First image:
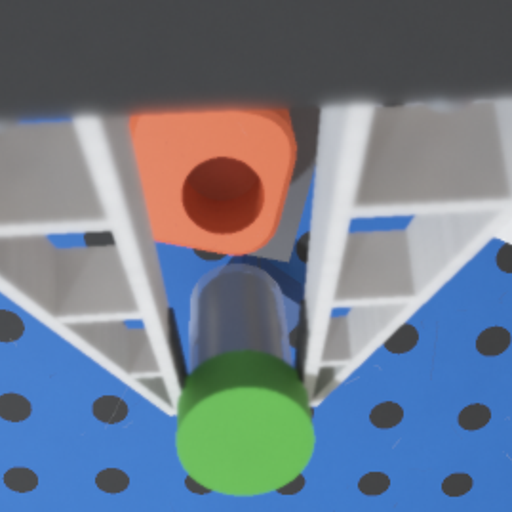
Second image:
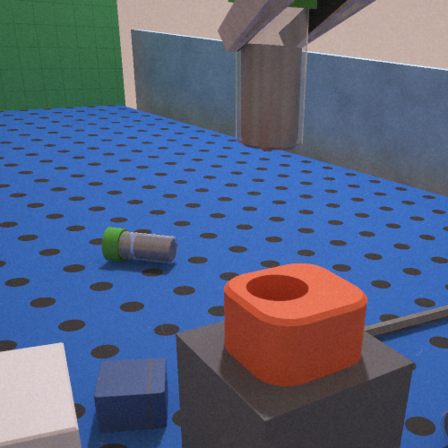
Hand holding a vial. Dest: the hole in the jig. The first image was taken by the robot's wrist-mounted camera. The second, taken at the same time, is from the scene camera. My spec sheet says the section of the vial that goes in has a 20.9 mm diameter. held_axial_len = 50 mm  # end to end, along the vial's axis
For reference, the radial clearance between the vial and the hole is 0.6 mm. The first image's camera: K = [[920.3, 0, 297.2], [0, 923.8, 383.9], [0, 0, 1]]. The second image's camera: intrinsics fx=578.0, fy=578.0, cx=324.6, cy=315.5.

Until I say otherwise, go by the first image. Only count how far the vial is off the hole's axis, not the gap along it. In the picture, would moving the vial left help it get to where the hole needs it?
Yes

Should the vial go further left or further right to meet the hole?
left

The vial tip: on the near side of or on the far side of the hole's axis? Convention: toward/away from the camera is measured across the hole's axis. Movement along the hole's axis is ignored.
Far side

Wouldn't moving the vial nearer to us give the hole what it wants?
Yes
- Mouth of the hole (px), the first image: (223, 196)
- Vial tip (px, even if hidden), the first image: (236, 302)
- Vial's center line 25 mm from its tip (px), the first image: (240, 365)
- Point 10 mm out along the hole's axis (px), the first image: (224, 212)
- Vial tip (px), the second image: (269, 143)
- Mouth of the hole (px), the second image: (277, 287)
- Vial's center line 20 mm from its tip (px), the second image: (271, 75)
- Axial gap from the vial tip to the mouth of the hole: 49 mm
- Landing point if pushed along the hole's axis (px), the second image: (266, 285)
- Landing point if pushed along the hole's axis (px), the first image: (230, 209)
